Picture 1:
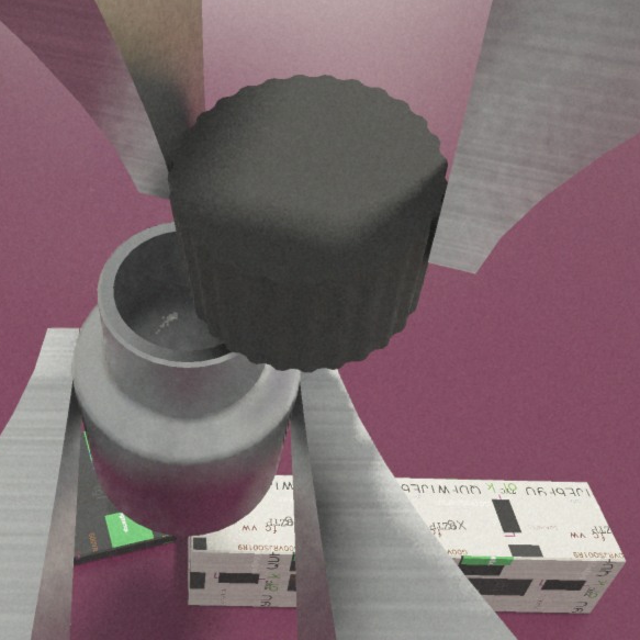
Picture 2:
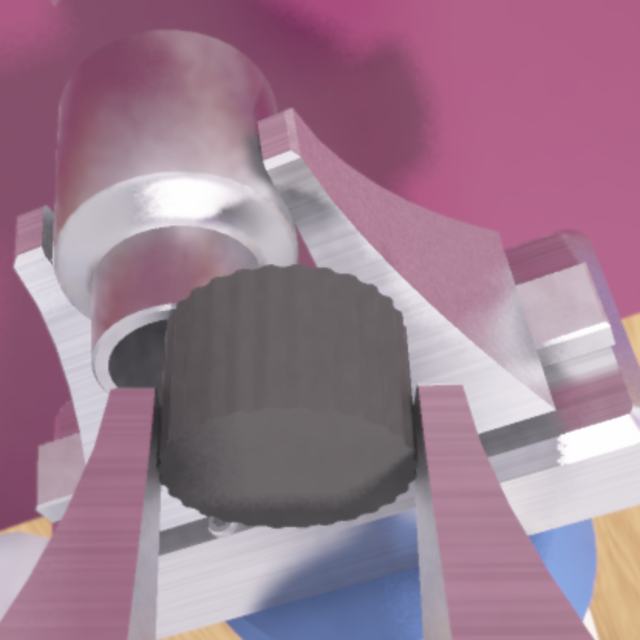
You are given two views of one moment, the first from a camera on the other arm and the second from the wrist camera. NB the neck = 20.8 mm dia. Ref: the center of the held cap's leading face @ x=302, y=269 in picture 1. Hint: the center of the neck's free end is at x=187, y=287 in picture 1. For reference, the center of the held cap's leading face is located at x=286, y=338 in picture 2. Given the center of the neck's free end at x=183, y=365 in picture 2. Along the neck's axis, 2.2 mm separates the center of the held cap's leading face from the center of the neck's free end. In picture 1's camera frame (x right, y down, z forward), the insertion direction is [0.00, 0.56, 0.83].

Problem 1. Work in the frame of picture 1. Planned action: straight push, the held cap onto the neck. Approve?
Not yet. Tilt the held cap's rear end 7° right and 3° away from the camera, pivoting on its leading end. Move the held cap 13 mm left and 3 mm towards the camera. Then push it straight on.
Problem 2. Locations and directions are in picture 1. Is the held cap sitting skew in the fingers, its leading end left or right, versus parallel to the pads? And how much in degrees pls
0°
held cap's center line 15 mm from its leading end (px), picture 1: x=304, y=180
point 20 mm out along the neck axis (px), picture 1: x=188, y=162
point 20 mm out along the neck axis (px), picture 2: x=192, y=518
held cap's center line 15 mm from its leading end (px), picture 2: x=287, y=459
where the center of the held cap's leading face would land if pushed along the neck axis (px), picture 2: x=283, y=323
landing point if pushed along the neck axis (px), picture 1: x=299, y=280
